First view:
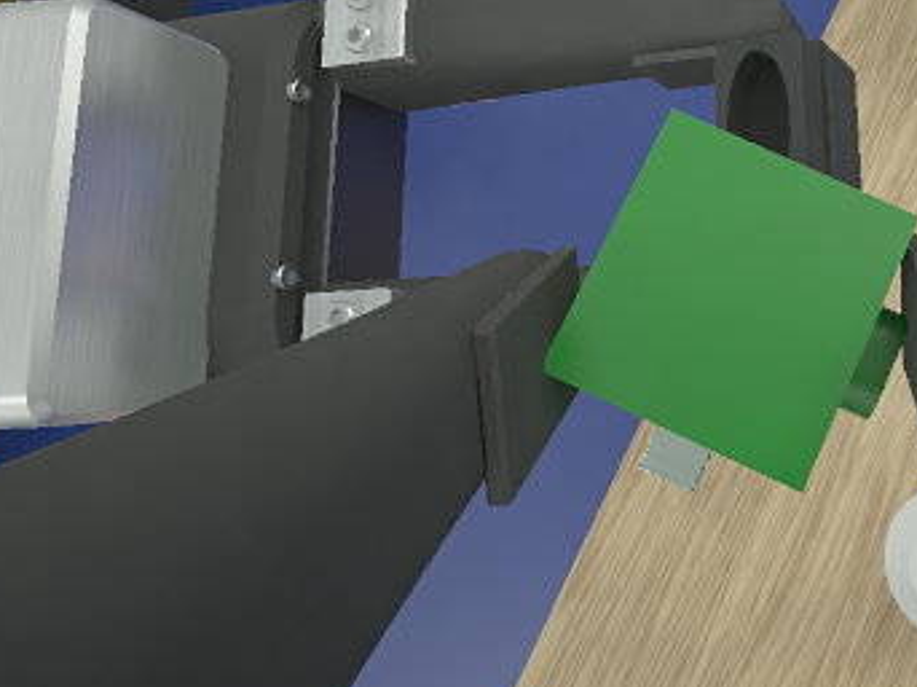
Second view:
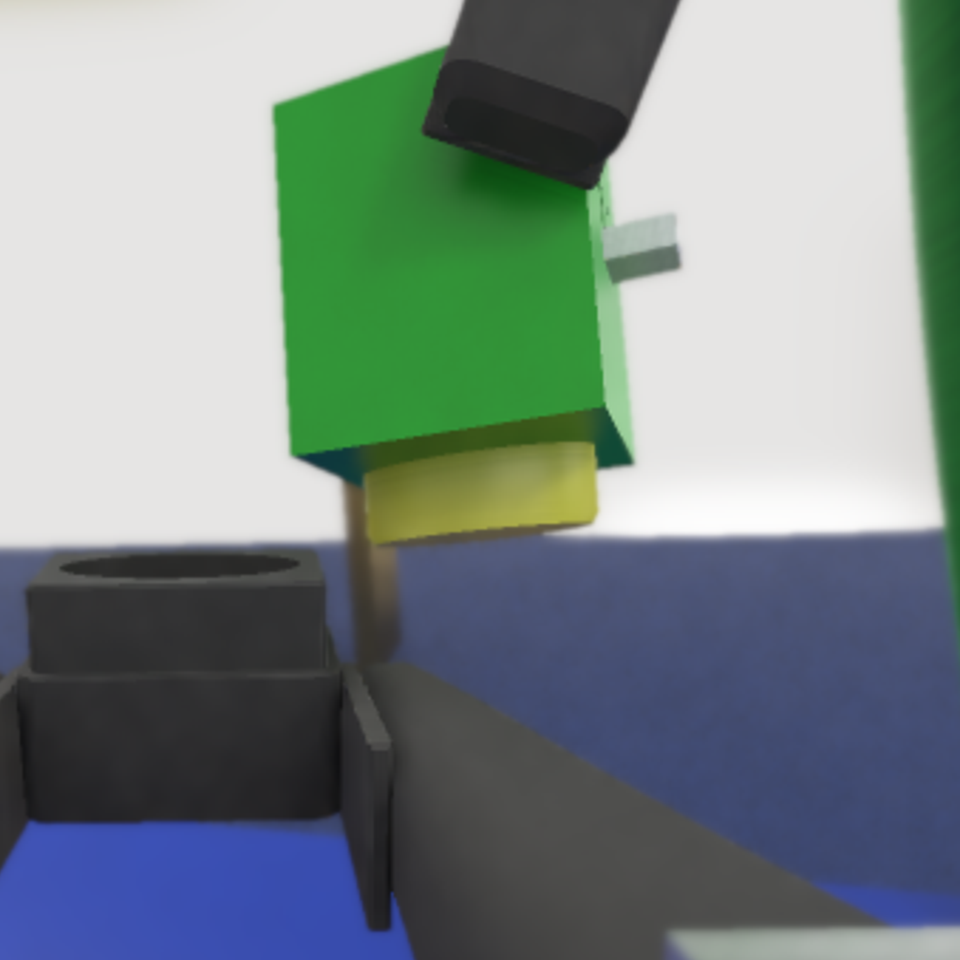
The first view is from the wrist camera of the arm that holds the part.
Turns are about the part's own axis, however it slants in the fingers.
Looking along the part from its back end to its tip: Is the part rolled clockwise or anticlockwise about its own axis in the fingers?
Clockwise

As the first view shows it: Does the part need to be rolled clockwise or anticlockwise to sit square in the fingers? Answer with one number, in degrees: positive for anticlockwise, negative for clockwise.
26

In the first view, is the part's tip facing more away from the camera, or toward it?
Away

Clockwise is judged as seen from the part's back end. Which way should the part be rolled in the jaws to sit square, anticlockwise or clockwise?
Anticlockwise

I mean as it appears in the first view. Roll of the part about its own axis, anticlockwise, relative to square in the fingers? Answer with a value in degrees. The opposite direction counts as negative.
-26
